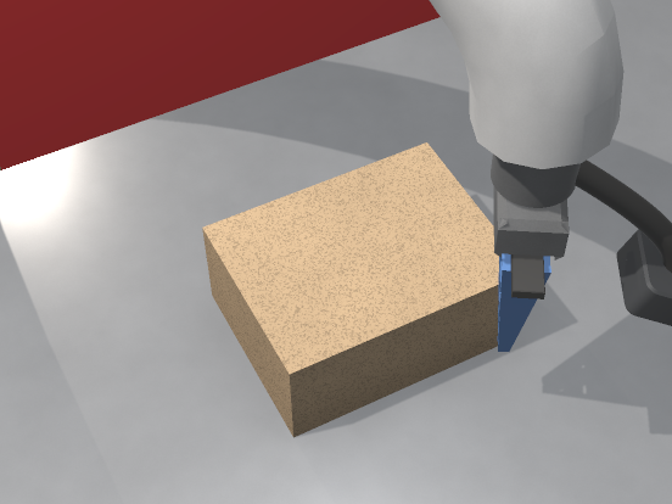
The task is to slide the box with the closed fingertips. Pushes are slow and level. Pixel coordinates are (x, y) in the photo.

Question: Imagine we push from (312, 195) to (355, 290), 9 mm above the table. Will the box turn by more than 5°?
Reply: No
